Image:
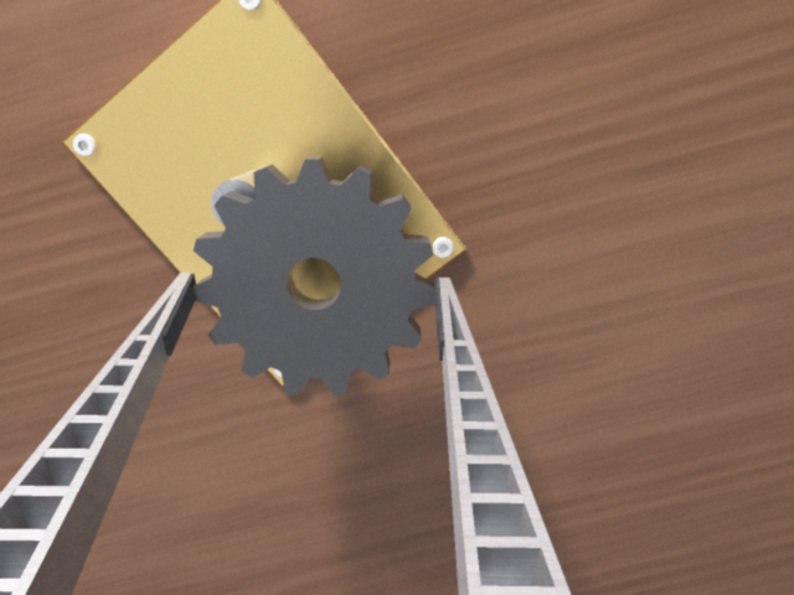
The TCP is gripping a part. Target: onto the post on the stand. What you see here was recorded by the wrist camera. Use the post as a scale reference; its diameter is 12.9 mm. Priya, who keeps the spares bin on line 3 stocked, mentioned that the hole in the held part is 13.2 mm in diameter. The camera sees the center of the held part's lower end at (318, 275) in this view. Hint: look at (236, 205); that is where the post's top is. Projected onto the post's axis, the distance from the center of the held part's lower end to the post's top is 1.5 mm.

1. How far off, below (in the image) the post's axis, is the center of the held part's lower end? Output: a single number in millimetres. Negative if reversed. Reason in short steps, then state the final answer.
Leading end at (318, 275), post at (236, 205)
Gap along the axis ≈ 1.5 mm
Pushed straight on, it lands at (318, 273)
Its miss has a component of 68.7 px down in the image
Scale that way ≈ 3.85 px/mm
Offset = 68.7 / 3.85 = 17.8 mm
So: 17.8

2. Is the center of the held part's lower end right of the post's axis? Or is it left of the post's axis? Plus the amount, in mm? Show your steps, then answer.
Leading end at (318, 275), post at (236, 205)
Gap along the axis ≈ 1.5 mm
Pushed straight on, it lands at (318, 273)
Its miss has a component of 78.5 px right
Scale that way ≈ 3.9 px/mm
Offset = 78.5 / 3.9 = 20.1 mm
So: right, 20.1 mm

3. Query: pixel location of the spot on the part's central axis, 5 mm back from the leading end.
(315, 280)

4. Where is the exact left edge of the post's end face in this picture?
(211, 205)

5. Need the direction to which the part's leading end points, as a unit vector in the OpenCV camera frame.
[0.00, -0.28, 0.96]

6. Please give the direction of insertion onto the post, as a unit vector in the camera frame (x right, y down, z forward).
[0.00, -0.28, 0.96]

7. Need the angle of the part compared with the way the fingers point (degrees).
20°

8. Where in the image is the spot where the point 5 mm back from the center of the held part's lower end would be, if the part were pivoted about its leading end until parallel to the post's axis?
(315, 280)
